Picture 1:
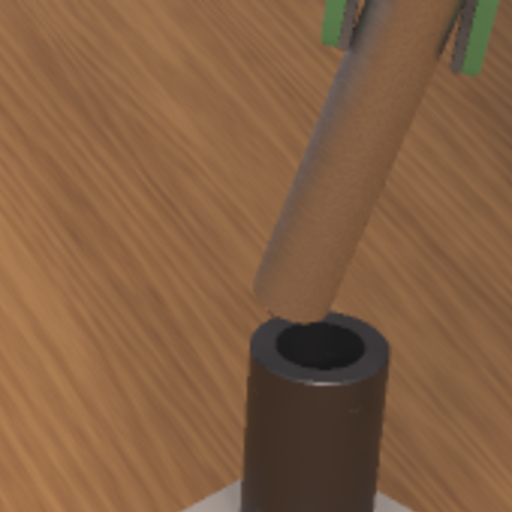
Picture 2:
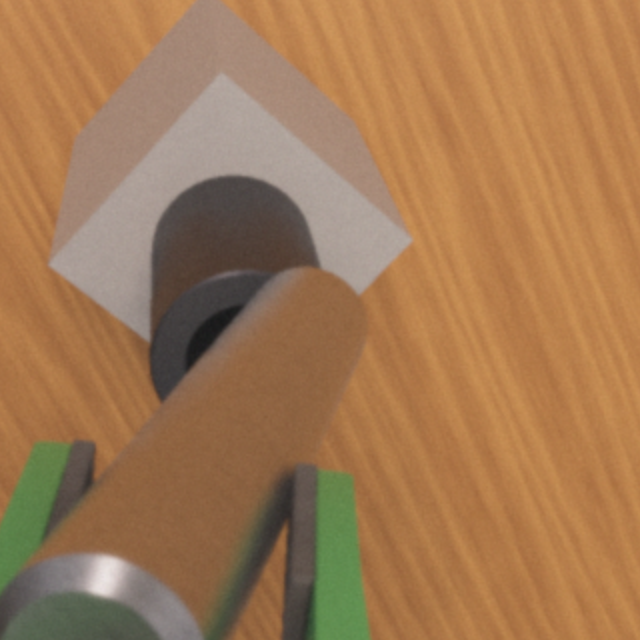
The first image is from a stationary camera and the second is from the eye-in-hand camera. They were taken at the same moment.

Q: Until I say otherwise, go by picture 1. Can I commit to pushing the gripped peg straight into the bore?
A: No. Tilt the gripped peg's rear end 15° left and 8° to the far side, pivoting on its tip. Shift the gripped peg 7.1 mm right and 14.3 mm to the far side. Then guide it straight in.
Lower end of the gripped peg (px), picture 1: (288, 301)
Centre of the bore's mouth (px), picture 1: (320, 345)
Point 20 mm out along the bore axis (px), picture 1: (327, 259)
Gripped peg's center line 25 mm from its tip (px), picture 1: (330, 202)
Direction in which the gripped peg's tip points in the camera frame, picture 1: [-0.30, 0.61, 0.73]
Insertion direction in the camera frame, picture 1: [-0.05, 0.76, 0.65]
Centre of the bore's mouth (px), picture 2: (247, 362)
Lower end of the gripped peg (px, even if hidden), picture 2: (310, 322)
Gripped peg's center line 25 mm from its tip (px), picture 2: (276, 376)
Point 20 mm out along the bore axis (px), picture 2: (256, 424)
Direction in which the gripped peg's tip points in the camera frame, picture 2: [0.14, -0.25, 0.96]
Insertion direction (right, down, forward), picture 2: [-0.12, -0.39, 0.91]
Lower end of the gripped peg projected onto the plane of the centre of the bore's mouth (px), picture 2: (298, 274)
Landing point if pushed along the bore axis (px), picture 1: (283, 379)
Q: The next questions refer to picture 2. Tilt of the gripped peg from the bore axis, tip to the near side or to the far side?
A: Far side
